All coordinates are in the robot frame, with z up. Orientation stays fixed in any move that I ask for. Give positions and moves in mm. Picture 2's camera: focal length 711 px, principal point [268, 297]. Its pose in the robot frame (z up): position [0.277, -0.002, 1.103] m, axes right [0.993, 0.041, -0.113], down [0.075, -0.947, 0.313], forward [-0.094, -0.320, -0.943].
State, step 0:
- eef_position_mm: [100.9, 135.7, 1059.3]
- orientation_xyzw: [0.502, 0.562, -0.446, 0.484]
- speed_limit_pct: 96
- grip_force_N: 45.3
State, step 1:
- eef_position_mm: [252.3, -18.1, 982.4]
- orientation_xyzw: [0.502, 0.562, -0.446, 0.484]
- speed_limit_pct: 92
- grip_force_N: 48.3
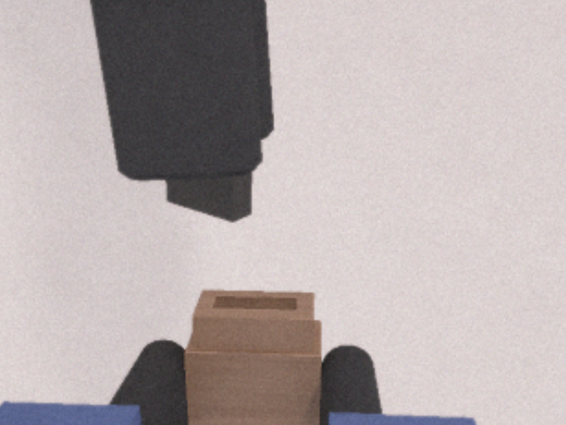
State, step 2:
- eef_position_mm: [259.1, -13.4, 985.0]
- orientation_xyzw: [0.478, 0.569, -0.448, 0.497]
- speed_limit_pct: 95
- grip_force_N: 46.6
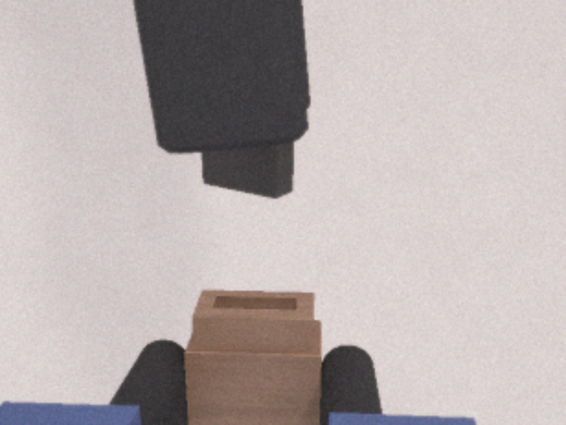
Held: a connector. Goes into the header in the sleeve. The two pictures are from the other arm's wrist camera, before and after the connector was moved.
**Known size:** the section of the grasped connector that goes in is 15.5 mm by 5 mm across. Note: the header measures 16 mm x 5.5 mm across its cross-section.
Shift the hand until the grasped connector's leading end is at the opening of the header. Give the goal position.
[260.1, -37.1, 975.6]
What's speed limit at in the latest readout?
95%
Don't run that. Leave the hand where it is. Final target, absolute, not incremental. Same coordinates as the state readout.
[259.1, -13.4, 985.0]
